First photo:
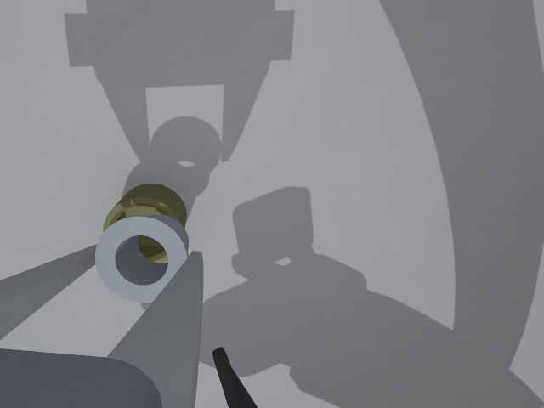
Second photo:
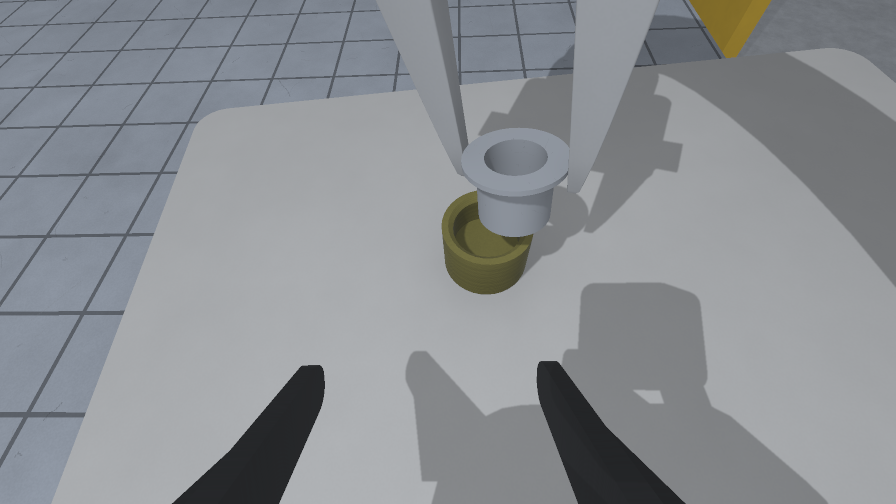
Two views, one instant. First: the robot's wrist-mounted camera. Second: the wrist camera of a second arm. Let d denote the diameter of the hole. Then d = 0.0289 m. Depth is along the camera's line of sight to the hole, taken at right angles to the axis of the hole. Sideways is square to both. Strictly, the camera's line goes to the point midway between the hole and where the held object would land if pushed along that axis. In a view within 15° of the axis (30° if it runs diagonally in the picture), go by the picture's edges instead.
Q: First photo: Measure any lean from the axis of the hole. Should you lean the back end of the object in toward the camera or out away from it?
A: away
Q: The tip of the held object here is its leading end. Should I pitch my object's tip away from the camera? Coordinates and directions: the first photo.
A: No.
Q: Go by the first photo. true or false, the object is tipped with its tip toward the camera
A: false
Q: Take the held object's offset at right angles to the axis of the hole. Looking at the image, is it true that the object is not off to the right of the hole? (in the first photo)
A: No
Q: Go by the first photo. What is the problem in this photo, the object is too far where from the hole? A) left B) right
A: B
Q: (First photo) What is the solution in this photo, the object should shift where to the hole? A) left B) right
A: A
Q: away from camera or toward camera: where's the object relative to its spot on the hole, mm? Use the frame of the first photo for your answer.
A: toward camera, 5 mm
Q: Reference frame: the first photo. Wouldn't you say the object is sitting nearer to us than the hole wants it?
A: Yes
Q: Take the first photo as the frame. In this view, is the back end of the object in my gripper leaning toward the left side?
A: Yes
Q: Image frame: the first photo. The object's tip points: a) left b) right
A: b
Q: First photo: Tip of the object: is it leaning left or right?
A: Right.
